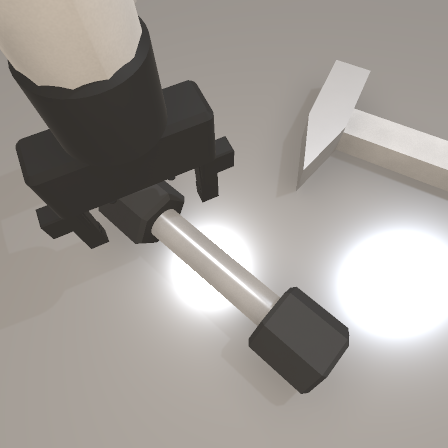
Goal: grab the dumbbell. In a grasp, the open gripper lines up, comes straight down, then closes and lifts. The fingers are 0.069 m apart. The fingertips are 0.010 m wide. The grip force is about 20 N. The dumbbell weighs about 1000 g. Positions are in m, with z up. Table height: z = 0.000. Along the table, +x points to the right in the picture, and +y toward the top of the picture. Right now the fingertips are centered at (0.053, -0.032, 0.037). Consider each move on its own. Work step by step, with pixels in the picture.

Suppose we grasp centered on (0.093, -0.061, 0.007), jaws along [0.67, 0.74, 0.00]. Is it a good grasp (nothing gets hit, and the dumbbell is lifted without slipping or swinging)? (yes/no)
Open fingertips: (180, 304) and (244, 237)
Their height above the table: 0.007 m
Way in: clear.
The fingers overlap it by 0.027 m from their tips.
Width at the pads: 0.023 m
Once gripped, the pads press on it about 5° from head-on.
Weight: about 1000 g
Center of mass: (213, 264), 0.001 m horizontally from the middle of where it's gripped
The pads can hold that.
Answer: yes

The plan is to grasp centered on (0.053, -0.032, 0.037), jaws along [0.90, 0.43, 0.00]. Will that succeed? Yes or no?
Open fingertips: (107, 235) and (199, 197)
Their height above the table: 0.037 m
Way in: clear.
The fingers overlap it by 0.007 m from their tips.
They meet a corner or a slope.
That's too steep for friction to hold.
Answer: No
